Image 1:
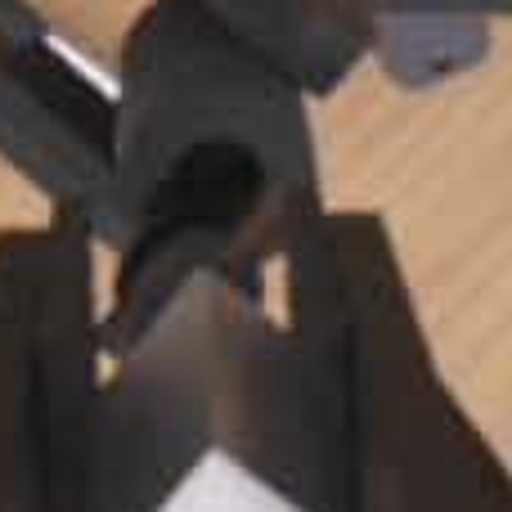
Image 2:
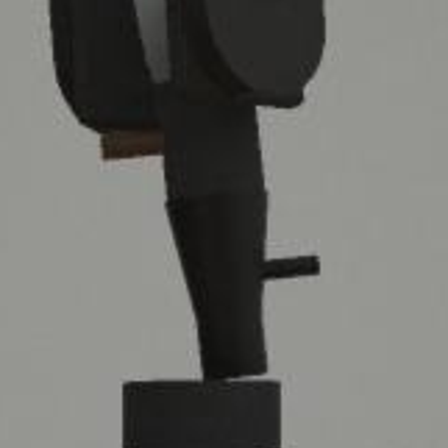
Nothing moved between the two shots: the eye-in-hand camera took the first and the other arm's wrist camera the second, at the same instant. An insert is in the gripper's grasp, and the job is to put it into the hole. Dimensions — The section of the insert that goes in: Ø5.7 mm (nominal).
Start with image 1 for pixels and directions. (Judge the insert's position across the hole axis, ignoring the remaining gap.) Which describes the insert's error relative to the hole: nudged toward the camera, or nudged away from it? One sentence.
It's nudged away from the camera.
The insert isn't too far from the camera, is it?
Yes, it is.
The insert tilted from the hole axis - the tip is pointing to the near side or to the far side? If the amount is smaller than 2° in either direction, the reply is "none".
Far side
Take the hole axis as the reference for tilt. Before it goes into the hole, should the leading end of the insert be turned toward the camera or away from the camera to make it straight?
toward
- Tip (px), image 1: [185, 214]
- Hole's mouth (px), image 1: [218, 183]
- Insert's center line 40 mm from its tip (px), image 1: [196, 460]
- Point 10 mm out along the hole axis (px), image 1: [224, 248]
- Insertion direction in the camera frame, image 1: [-0.01, -0.28, 0.96]
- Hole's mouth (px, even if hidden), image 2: [201, 382]
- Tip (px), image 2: [235, 376]
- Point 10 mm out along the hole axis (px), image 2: [200, 267]
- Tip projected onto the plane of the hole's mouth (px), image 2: [235, 381]
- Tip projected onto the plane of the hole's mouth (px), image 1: [185, 211]
